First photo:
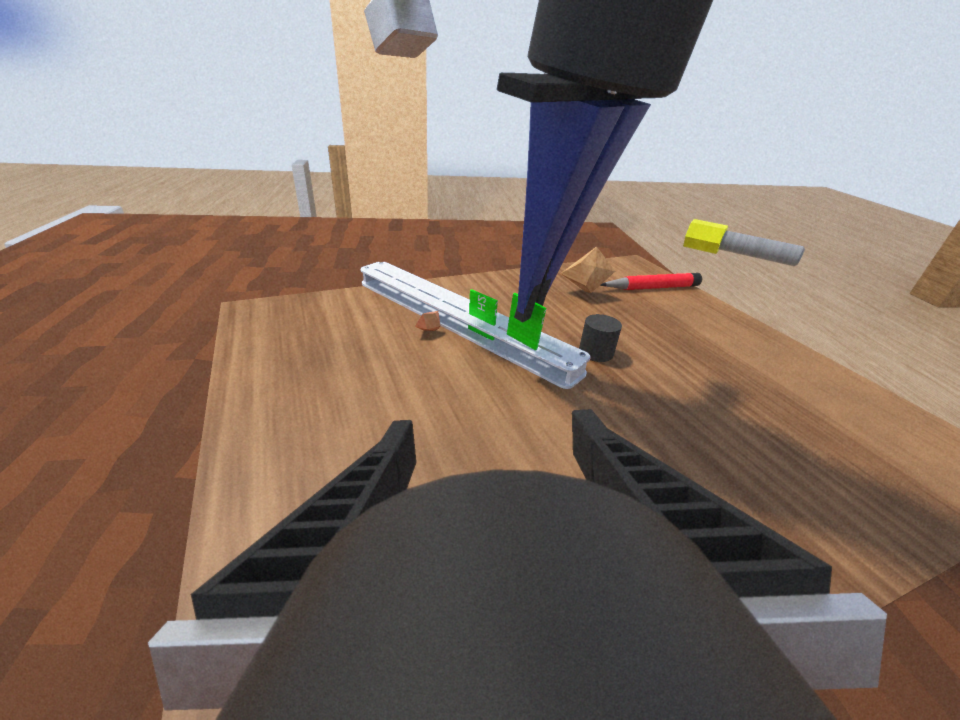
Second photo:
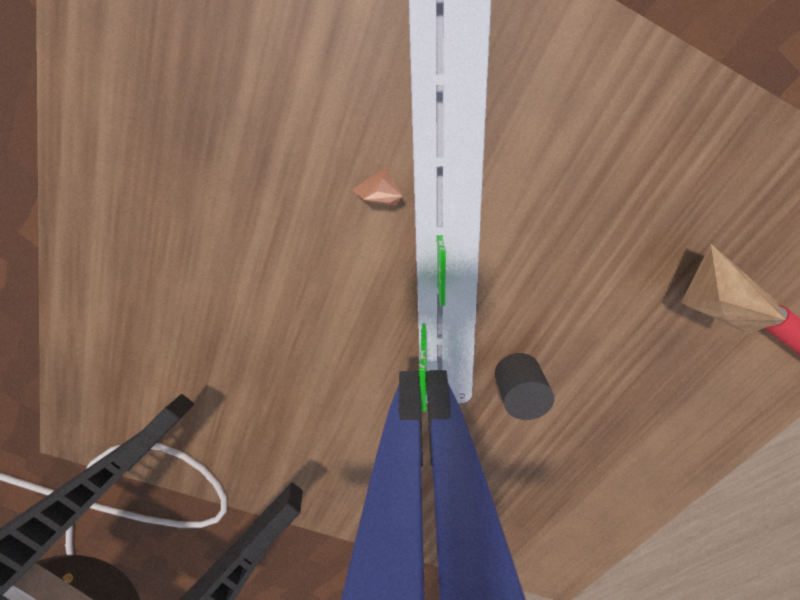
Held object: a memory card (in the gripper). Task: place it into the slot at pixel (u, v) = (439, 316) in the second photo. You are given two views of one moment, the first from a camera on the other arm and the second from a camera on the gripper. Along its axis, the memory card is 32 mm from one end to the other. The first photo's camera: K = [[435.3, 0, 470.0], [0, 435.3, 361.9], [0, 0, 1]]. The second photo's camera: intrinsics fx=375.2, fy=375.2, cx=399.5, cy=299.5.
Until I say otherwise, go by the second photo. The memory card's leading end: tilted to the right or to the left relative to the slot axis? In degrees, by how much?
right, 3.2 degrees

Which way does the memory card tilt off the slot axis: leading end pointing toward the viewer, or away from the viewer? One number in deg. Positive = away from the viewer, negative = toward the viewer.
-4.6

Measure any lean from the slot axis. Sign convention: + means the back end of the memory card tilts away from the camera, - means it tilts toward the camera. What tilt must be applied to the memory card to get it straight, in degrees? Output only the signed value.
-4.6

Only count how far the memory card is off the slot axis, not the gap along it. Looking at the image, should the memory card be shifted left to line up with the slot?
No

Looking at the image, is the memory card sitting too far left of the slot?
Yes

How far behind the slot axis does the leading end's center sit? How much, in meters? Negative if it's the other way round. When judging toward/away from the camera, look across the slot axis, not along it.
+0.013
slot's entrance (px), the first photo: x=512, y=333
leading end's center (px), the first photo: x=521, y=342
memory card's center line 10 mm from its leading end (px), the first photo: x=523, y=329
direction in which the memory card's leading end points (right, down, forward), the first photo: [-0.08, 0.77, 0.64]
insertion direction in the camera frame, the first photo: [-0.05, 0.82, 0.57]
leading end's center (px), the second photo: x=424, y=343
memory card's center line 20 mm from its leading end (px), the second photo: x=423, y=371
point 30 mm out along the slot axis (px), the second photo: x=444, y=353
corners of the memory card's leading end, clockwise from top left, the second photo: x=421, y=323, x=426, y=323, x=427, y=362, x=423, y=362
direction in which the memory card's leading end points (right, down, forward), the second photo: [0.08, -0.52, 0.85]
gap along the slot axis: 0.002 m
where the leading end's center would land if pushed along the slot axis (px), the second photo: x=424, y=340
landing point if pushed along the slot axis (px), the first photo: x=521, y=344

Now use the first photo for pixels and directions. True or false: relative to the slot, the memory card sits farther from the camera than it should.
False

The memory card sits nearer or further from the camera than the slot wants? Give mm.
Nearer, 14 mm.
